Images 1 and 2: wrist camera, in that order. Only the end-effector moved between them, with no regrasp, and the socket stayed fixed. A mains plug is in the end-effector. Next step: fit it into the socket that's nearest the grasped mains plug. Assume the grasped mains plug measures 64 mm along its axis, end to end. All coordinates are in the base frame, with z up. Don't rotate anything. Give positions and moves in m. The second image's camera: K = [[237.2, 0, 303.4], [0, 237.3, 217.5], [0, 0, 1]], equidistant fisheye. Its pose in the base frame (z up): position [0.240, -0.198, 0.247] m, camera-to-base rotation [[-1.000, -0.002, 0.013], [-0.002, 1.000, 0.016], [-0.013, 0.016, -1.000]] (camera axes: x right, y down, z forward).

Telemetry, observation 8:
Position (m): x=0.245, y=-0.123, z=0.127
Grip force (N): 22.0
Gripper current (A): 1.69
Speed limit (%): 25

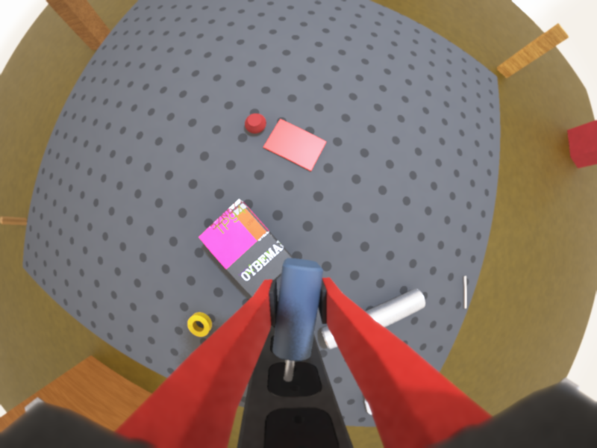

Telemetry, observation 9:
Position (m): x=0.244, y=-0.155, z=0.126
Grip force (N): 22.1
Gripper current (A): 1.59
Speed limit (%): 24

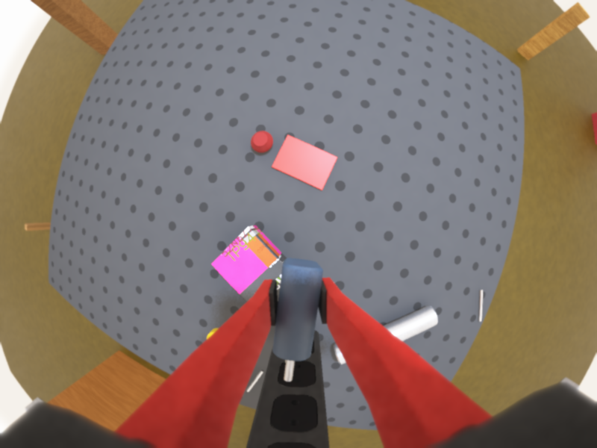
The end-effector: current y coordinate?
-0.155
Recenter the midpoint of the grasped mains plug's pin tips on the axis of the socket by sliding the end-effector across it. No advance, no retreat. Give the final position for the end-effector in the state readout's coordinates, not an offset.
x=0.241, y=-0.155, z=0.127
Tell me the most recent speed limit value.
24%
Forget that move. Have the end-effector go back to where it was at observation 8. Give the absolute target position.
x=0.245, y=-0.123, z=0.127
